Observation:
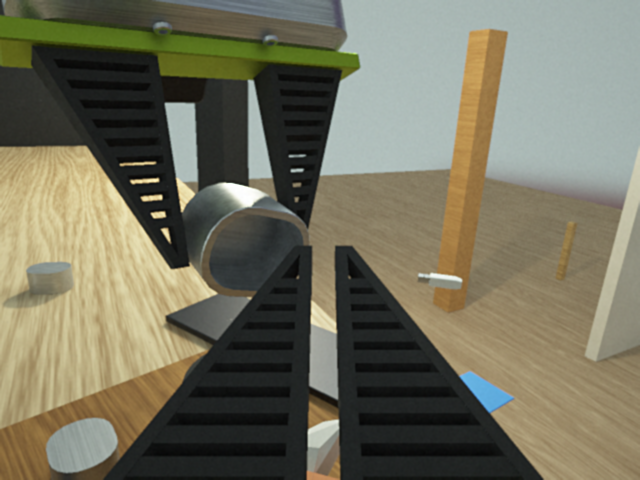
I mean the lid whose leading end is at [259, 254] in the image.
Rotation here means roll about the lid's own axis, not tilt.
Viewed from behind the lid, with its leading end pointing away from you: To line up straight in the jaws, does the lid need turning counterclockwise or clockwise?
Clockwise
